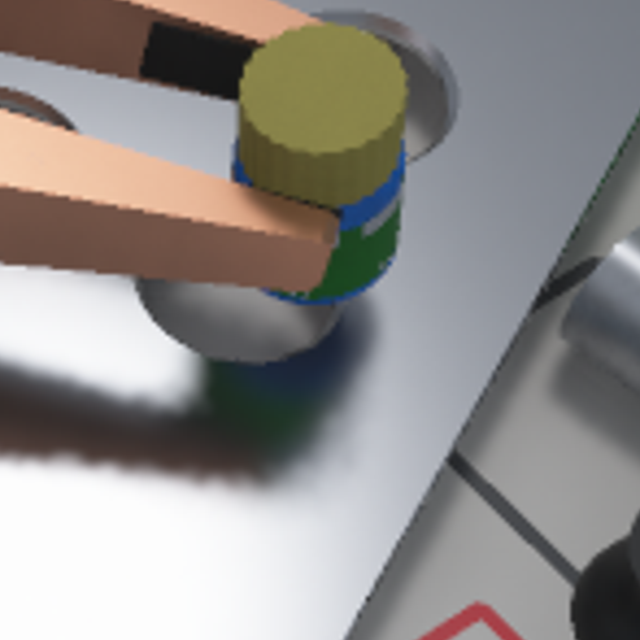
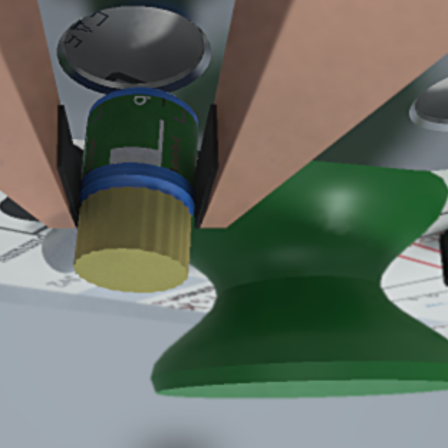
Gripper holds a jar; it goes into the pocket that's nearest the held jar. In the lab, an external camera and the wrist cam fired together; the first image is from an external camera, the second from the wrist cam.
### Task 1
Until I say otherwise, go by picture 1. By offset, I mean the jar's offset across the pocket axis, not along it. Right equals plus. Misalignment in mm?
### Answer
8.4 mm

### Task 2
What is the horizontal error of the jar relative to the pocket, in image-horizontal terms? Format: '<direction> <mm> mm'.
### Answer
right 8.4 mm

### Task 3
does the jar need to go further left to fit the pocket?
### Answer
yes

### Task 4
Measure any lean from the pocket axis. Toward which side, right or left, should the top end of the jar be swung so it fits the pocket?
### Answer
right

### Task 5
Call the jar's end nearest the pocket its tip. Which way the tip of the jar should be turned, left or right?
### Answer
It should be turned to the left.

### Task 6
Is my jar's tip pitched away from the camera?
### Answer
Yes.

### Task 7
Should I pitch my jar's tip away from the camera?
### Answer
No.

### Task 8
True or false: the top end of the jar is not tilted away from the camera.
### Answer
True
